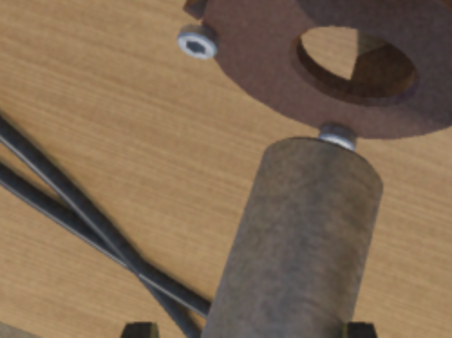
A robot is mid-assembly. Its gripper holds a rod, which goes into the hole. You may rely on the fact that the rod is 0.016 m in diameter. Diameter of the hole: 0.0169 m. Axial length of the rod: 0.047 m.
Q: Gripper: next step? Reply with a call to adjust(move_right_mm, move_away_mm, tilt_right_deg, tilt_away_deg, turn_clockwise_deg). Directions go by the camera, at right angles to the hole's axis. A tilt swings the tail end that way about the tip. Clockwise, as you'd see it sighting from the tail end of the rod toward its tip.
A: adjust(0.0, 0.0, 0, 0, 0)

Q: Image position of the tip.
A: (324, 166)

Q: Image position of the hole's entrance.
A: (353, 68)

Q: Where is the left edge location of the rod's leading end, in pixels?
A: (272, 150)

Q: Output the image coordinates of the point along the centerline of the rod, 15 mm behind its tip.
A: (291, 279)

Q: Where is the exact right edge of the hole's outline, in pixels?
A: (411, 86)

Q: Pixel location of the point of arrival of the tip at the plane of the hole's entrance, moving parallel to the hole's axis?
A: (353, 68)
